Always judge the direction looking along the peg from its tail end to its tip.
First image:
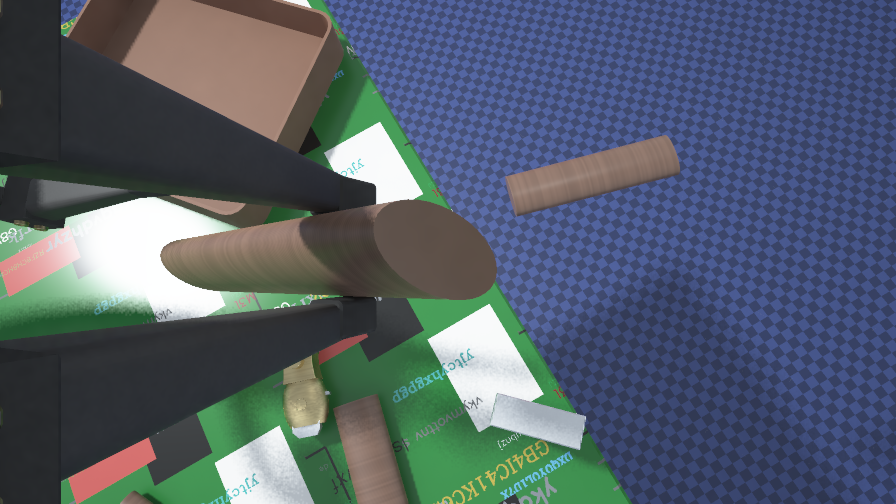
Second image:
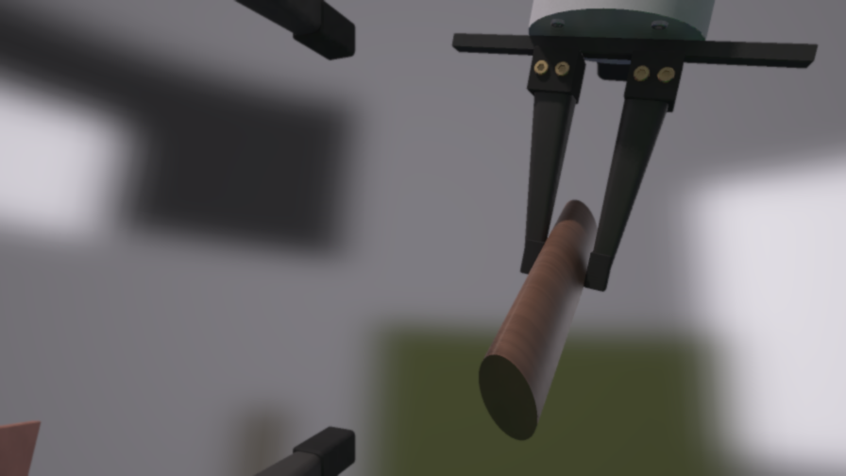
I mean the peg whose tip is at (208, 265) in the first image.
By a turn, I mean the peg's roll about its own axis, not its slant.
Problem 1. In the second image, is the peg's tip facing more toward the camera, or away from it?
toward
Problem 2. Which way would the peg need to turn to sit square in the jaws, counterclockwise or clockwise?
counterclockwise
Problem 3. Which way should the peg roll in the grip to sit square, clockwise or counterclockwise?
counterclockwise
